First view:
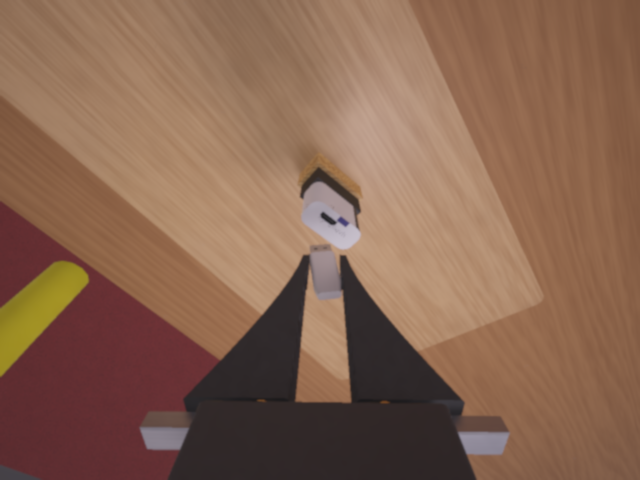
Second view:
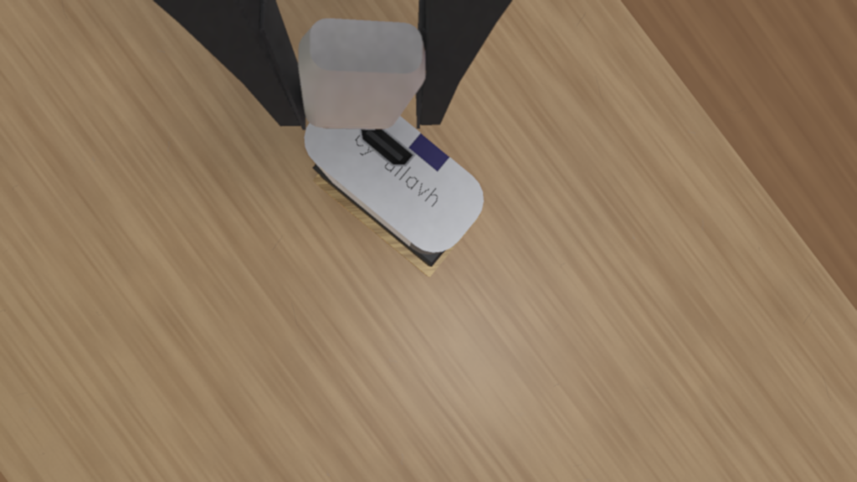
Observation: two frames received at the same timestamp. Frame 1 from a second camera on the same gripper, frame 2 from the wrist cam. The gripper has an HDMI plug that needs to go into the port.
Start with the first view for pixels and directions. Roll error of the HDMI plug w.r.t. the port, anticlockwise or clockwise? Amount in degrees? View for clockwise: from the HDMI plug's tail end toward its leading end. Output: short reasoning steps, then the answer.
Across its leading end, its midline runs from (309, 247) to (330, 246)
Matched to the port, that would run from (311, 242) to (327, 251)
So it's rolled about 41° anticlockwise
So: Anticlockwise, 41°

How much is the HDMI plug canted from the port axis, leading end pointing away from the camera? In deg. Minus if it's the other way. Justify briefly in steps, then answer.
Leading end at (319, 247)
30 mm back along its center line: (326, 278)
If it were straight, that would be at (318, 276)
The difference has a component of 2.5 px further from the camera
At about 1.3 px/mm, that's 2.5 / 1.3 = 1.9 mm
Its tail end leans asin(1.9 / 30) = 4° that way, so its leading end points nearer to the camera
So: -4

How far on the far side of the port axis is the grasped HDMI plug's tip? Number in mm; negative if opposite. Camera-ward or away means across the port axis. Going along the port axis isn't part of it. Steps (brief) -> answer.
The first view: leading end at (319, 247), port at (328, 219)
The second view: leading end at (349, 117), port at (384, 144)
Let g be the gap along the axis, d the offset away from the first view's camera, and s the offset to the right in the first view
s ≈ -5.6 mm
In the first view it looks 18.3 mm out along the axis: 0.5 g + 0.86 d + 0.02 s = 18.3
In the second view it looks 6.0 mm out along the axis: 0.21 g - 0.96 d - 0.15 s = 6.0
Solving: g = 33.5 mm, d = 1.9 mm
So: 1.9

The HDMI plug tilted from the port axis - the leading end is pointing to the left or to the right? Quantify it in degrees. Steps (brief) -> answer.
Leading end at (319, 247)
30 mm back along its center line: (326, 278)
If it were straight, that would be at (318, 276)
The difference has a component of 7.5 px to the right
At about 1.71 px/mm, that's 7.5 / 1.71 = 4.4 mm
Its tail end leans asin(4.4 / 30) = 8° that way, so its leading end points to the left
So: Left, 8°
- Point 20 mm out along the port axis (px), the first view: (328, 233)
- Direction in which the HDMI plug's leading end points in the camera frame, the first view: [-0.13, -0.61, 0.78]
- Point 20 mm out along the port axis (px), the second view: (381, 124)
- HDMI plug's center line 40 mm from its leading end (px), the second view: (365, 54)
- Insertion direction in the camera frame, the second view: [-0.04, 0.05, 1.00]
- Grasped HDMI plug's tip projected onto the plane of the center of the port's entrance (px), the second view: (362, 152)
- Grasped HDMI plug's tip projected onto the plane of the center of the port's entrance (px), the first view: (320, 221)

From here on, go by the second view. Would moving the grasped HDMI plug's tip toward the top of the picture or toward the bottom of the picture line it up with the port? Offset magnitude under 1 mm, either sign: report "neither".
Up

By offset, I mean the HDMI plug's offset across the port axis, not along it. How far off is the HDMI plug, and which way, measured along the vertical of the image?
2.0 mm toward the bottom
